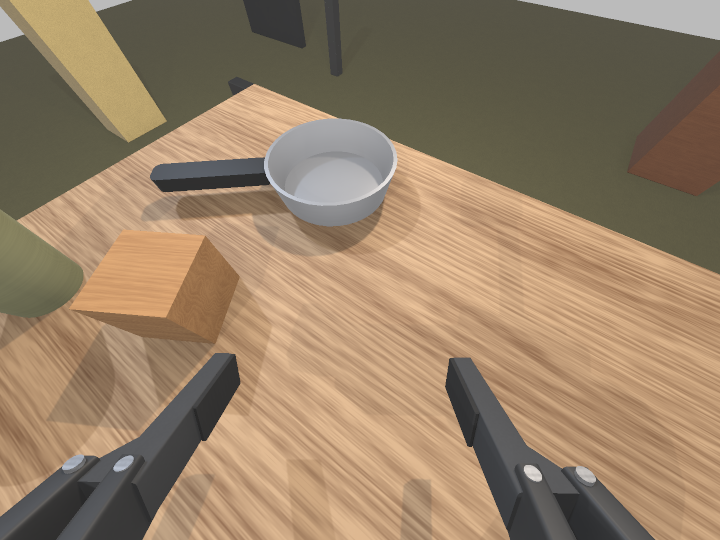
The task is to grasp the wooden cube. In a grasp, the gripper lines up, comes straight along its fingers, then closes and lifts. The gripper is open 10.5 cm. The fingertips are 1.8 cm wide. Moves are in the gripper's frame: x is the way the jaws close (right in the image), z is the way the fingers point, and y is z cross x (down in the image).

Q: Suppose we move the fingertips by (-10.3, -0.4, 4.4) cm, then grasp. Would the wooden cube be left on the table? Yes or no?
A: No

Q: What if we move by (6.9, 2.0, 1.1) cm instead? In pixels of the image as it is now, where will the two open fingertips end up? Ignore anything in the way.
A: (373, 386) and (560, 389)

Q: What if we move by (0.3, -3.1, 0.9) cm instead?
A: (243, 305) and (456, 308)

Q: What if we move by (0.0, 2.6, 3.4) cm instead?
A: (267, 364) and (426, 367)
